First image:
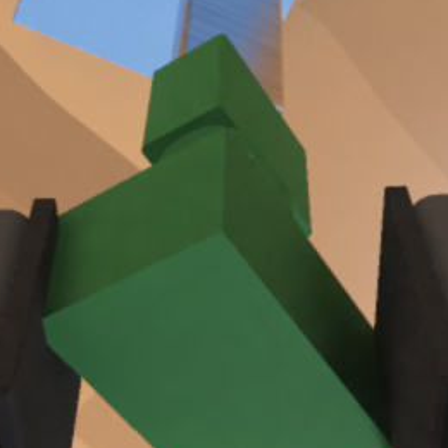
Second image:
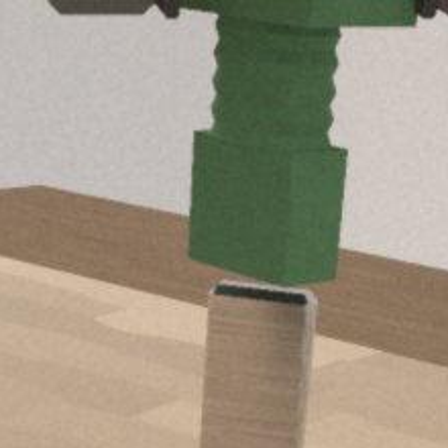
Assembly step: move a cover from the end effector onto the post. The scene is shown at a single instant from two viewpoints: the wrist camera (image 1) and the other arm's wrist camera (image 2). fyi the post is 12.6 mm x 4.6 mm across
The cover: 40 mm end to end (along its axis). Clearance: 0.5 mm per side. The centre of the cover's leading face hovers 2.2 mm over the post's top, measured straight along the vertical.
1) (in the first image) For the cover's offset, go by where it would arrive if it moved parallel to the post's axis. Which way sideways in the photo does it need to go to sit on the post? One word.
left

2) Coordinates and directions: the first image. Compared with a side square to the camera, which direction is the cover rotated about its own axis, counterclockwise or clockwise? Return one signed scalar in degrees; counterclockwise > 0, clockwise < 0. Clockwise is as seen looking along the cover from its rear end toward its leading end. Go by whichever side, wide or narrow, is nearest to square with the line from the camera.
+34

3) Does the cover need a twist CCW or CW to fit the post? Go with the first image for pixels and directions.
It needs a 33° twist CCW.

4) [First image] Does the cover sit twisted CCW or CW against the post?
It sits twisted 33° CW.

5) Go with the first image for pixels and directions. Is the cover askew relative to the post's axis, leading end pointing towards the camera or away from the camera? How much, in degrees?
Away, 1°

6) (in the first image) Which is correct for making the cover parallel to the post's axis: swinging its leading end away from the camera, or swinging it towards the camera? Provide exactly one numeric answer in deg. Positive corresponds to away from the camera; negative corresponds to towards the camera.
-1

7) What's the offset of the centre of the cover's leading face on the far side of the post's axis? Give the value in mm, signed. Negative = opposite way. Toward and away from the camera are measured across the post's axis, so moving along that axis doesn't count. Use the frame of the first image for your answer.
-1

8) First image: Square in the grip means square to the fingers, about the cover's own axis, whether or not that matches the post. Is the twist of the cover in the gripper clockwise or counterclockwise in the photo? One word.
counterclockwise

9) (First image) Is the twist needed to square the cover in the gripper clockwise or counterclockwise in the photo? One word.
clockwise
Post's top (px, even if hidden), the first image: (225, 109)
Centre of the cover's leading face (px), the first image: (231, 113)
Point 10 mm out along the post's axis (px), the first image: (221, 163)
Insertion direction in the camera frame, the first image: [0.04, -0.66, 0.75]
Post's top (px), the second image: (263, 286)
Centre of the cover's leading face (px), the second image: (260, 269)
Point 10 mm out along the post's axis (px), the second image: (270, 198)
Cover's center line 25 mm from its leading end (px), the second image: (277, 34)
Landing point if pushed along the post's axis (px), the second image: (259, 288)
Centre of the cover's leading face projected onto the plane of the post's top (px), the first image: (232, 102)
